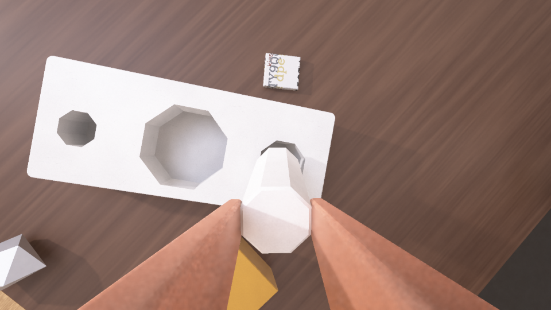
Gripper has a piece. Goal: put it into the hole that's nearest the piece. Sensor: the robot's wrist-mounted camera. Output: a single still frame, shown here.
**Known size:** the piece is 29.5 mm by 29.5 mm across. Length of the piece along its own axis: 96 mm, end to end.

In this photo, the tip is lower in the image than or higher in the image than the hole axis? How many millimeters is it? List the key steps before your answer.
Tip at (277, 167), hole at (281, 164)
Gap along the axis ≈ 5.1 mm
Pushed straight in, it lands at (276, 167)
Its miss has a component of 2.6 px toward the bottom of the picture
Scale that way ≈ 1.34 px/mm
Offset = 2.6 / 1.34 = 1.9 mm
Answer: Lower, 1.9 mm

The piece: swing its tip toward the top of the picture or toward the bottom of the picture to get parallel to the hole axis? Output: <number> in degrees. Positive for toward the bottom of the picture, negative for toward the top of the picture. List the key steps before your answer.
Tip at (277, 167)
50 mm back along its center line: (276, 188)
If it were straight, that would be at (291, 173)
The difference has a component of 14.6 px toward the bottom of the picture
At about 1.77 px/mm, that's 14.6 / 1.77 = 8.2 mm
Its tail end leans asin(8.2 / 50) = 9° that way, so its tip points toward the top of the picture
Answer: 9

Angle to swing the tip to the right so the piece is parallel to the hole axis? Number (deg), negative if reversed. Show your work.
Tip at (277, 167)
50 mm back along its center line: (276, 188)
If it were straight, that would be at (291, 173)
The difference has a component of 13.7 px to the left
At about 1.75 px/mm, that's 13.7 / 1.75 = 7.8 mm
Its tail end leans asin(7.8 / 50) = 9° that way, so its tip points to the right
Answer: -9

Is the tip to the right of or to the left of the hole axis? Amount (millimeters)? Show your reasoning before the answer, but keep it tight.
Tip at (277, 167), hole at (281, 164)
Gap along the axis ≈ 5.1 mm
Pushed straight in, it lands at (276, 167)
Its miss has a component of 5.3 px to the left
Scale that way ≈ 1.32 px/mm
Offset = 5.3 / 1.32 = 4.0 mm
Answer: Left, 4.0 mm

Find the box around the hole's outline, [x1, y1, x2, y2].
[258, 140, 304, 187]

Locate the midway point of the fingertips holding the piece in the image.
(275, 214)

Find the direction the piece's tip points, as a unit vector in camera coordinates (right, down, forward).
[0.01, -0.19, 0.98]
